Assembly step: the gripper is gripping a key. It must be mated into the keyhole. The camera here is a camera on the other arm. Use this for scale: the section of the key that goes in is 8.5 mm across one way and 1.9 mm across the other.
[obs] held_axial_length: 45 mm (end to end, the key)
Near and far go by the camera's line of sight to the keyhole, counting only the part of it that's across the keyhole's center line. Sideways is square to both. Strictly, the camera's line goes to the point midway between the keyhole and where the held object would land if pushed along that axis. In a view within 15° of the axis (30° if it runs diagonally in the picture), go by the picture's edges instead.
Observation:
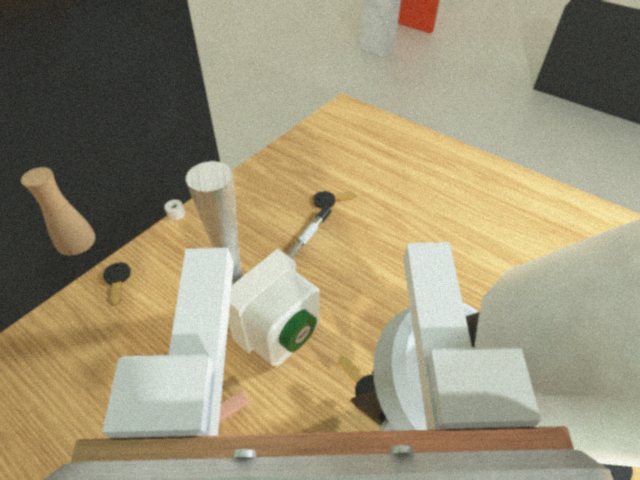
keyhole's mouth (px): (302, 334)
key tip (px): (339, 356)
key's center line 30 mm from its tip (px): (368, 387)
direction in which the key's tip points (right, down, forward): [-0.62, -0.55, 0.56]
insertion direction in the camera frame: [-0.75, -0.49, 0.44]
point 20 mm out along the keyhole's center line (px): (324, 351)
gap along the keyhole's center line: 25.8 mm
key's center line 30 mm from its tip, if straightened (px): (373, 383)
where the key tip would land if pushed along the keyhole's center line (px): (312, 335)
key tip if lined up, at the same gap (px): (330, 357)
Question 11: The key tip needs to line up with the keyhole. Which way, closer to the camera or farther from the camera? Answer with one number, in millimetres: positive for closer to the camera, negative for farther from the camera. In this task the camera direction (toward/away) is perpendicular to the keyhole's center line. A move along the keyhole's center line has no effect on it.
17.2
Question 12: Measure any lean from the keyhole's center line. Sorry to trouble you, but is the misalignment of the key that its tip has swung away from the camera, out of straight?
Yes
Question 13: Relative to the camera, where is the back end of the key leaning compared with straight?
Toward the camera
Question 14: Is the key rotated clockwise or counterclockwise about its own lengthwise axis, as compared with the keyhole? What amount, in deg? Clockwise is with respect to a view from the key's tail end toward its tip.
Unclear from this view: probably between 8 deg clockwise and 31 deg counterclockwise. I'd look again from closer, or from another side.
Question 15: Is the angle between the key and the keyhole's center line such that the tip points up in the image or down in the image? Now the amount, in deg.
up, 8 deg
